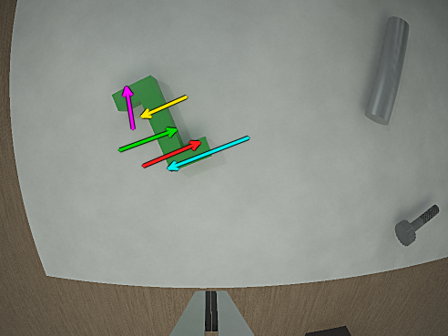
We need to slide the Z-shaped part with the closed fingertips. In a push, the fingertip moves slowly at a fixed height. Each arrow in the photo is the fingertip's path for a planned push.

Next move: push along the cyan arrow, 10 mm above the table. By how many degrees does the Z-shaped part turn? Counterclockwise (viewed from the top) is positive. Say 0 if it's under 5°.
-41
